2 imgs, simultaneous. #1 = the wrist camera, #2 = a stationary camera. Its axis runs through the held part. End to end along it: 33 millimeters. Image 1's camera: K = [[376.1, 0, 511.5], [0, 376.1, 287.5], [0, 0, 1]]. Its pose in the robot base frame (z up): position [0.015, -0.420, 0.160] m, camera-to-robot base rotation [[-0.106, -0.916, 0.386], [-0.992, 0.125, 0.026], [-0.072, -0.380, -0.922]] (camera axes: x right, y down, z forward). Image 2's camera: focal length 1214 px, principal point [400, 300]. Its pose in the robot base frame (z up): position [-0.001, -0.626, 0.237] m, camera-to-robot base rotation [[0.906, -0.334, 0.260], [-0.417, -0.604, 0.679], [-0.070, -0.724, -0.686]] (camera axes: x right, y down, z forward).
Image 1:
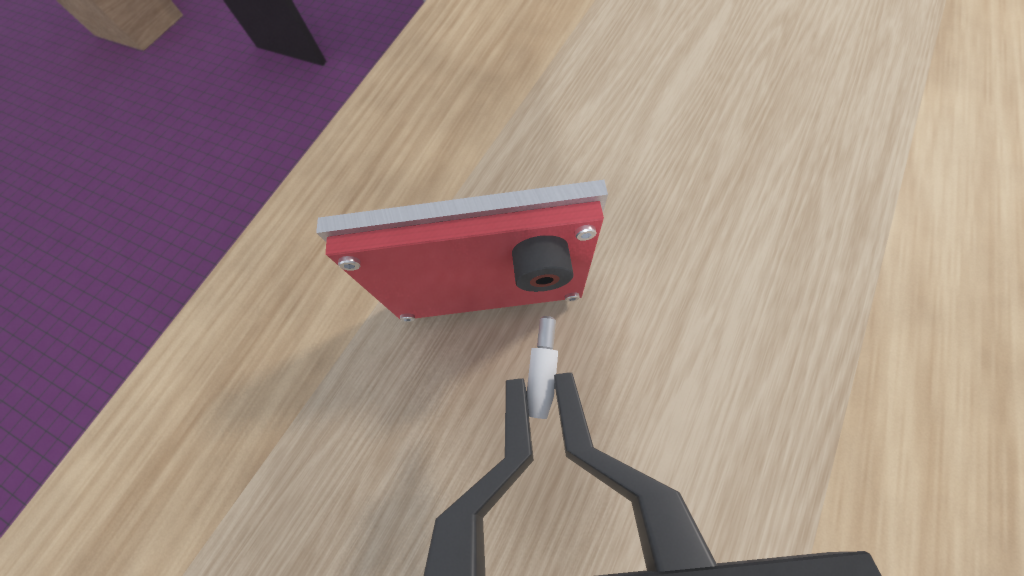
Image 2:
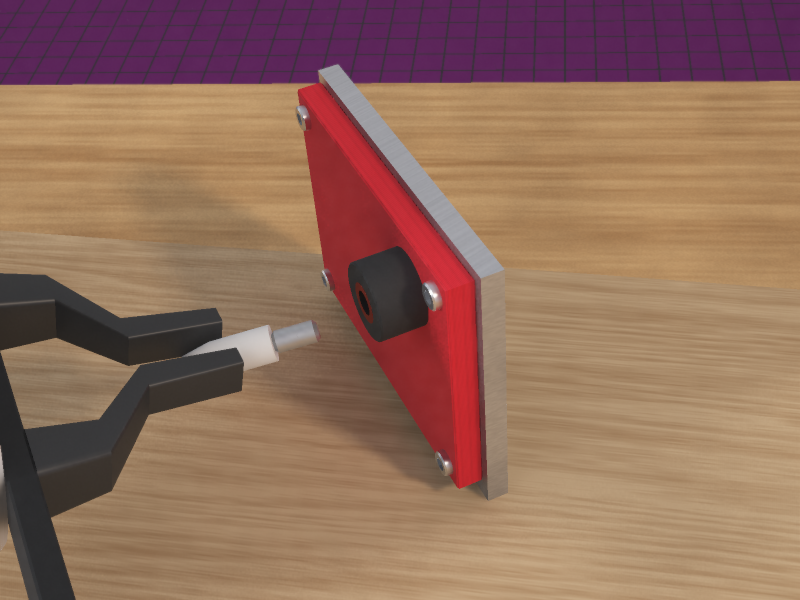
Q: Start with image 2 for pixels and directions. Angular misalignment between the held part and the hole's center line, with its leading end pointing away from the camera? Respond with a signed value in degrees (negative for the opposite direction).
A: -15
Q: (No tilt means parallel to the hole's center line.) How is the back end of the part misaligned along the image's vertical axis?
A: Tilted up
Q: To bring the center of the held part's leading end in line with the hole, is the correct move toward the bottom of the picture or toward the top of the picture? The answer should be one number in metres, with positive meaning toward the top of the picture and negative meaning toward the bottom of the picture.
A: 0.0022
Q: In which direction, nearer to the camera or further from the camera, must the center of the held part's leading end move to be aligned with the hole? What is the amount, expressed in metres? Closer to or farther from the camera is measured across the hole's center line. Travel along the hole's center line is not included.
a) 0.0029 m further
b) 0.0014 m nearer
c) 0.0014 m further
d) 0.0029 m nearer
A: d
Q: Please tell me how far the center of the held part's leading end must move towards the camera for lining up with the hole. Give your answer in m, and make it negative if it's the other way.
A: 0.0029
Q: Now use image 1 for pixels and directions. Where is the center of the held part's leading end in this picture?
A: [548, 317]
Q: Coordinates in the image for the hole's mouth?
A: [544, 280]
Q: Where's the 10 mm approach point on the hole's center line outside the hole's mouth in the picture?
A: [548, 308]
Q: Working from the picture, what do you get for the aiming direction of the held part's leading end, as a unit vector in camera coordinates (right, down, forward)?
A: [0.12, -0.96, 0.24]
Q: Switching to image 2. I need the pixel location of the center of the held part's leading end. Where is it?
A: [318, 329]
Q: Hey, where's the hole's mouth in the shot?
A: [364, 302]
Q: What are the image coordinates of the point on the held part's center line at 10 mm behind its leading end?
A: [277, 341]
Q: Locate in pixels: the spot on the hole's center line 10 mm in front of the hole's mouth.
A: [325, 317]
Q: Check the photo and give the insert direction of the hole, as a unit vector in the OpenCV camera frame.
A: [0.91, -0.33, 0.26]
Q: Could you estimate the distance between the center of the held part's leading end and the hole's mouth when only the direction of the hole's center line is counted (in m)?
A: 0.0120
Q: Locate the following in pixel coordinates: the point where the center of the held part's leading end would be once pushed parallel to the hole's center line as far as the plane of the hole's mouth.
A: [364, 312]
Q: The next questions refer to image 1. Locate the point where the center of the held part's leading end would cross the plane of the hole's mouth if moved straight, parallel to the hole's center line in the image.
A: [543, 285]
